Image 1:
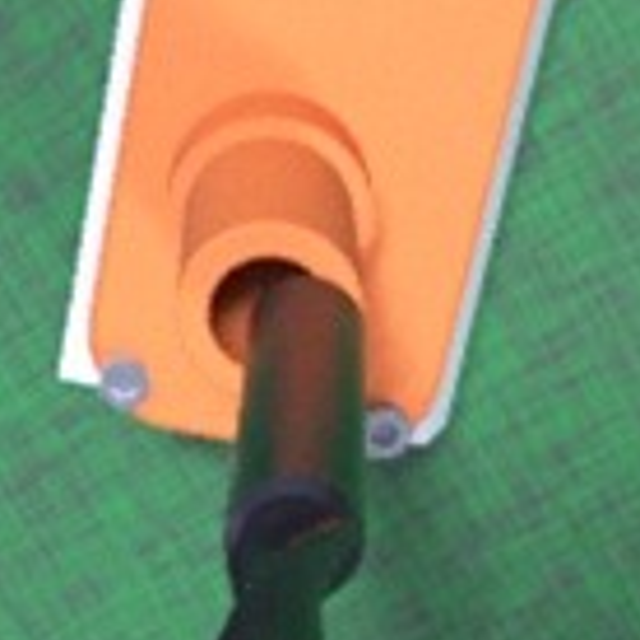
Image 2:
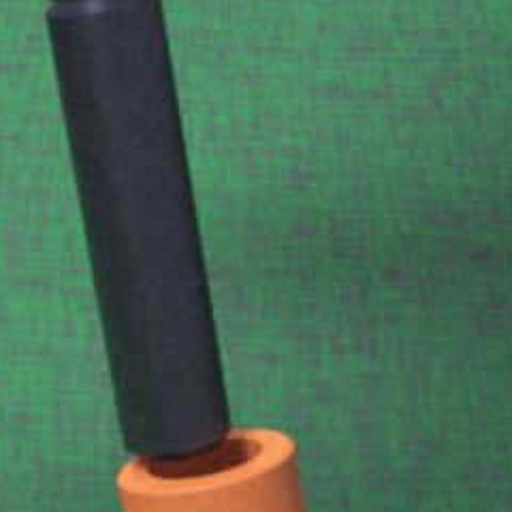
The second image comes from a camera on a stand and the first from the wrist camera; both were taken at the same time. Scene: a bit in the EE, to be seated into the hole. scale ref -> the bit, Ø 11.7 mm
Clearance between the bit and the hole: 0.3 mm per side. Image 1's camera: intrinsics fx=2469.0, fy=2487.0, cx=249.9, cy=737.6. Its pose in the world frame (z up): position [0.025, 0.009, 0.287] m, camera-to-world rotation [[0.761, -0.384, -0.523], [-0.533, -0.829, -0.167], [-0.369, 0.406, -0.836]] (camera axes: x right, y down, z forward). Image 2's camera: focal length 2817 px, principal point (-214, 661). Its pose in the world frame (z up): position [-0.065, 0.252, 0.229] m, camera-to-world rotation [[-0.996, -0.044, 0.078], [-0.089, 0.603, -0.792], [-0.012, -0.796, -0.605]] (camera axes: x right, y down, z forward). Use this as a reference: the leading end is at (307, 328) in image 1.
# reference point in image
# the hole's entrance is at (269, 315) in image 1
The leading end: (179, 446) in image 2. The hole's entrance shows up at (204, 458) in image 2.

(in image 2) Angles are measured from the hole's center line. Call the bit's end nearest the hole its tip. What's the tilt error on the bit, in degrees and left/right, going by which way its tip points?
2° left
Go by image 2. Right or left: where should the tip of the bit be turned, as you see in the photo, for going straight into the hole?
right
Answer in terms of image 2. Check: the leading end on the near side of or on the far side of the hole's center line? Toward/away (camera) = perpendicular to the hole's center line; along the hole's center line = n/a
Far side
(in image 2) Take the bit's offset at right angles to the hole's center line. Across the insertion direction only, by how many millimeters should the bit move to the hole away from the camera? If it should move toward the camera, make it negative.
-3.0 mm
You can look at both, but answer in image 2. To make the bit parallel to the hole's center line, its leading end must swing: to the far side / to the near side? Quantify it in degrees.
Near side, 1 degree
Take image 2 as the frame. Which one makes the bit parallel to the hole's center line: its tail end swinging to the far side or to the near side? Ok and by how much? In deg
Far side, 1 degree
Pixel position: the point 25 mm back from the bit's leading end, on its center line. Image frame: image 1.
(300, 430)
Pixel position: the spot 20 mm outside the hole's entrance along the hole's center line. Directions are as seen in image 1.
(269, 394)
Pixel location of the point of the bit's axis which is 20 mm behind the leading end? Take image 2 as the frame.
(147, 264)
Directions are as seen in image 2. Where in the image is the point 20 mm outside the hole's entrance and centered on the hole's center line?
(167, 275)
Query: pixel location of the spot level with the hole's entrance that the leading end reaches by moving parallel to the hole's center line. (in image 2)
(180, 455)
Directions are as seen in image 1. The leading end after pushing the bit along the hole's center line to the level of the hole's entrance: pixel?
(306, 324)
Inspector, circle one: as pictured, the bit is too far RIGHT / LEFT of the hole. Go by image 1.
Right
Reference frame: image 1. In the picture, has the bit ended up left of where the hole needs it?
No
